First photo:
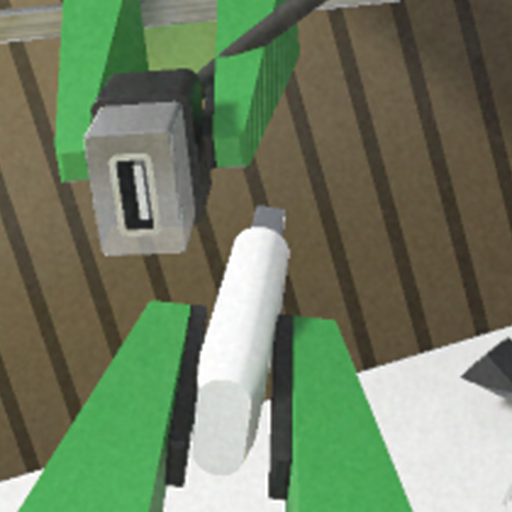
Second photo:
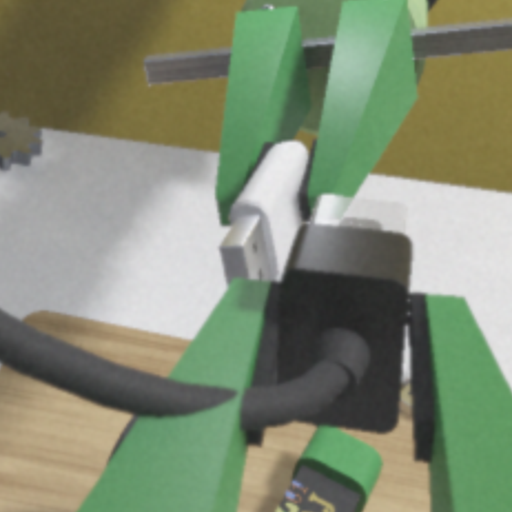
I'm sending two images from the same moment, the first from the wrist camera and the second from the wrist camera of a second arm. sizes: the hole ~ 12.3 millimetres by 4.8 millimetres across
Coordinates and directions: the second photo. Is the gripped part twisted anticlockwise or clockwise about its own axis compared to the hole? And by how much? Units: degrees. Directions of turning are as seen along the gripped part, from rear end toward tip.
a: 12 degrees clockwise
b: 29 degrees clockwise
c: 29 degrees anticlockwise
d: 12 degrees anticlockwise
a
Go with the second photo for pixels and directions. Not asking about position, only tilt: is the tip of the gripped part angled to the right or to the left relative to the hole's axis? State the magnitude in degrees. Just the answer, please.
4 degrees left
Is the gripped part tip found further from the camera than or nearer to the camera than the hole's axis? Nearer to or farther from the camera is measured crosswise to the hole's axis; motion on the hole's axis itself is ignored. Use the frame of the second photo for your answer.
Further
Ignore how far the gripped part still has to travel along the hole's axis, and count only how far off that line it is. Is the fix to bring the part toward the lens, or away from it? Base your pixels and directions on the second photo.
Toward the lens, 12.4 mm.
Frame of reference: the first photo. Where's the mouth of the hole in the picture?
(135, 195)
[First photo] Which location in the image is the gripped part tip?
(267, 240)
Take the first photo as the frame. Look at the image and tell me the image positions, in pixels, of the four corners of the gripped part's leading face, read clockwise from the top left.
(257, 204), (286, 209), (276, 276), (248, 271)
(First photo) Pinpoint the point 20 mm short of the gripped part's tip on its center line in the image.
(250, 307)
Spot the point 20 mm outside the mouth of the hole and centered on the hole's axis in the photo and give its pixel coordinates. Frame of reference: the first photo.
(111, 254)
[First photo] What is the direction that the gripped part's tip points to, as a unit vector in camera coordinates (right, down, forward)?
[0.22, -0.37, 0.90]
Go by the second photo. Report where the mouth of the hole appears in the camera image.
(358, 258)
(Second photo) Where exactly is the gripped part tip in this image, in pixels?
(236, 277)
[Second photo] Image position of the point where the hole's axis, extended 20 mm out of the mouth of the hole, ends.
(369, 204)
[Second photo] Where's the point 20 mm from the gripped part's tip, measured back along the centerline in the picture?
(265, 226)
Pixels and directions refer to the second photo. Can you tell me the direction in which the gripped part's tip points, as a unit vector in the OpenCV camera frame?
[-0.24, 0.33, -0.91]
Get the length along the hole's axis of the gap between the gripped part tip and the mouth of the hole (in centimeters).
0.26
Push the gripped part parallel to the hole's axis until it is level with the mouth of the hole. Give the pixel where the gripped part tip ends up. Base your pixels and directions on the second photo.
(233, 285)
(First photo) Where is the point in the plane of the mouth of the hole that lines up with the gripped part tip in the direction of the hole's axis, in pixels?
(268, 233)
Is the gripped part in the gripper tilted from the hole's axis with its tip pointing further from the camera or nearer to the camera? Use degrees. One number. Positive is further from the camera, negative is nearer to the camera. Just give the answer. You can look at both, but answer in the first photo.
-2
